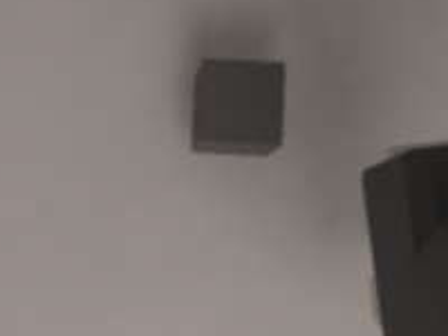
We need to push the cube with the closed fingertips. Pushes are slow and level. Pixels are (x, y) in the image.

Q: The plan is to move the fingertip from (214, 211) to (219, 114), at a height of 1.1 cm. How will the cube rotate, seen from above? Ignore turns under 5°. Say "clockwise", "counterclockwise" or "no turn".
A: clockwise
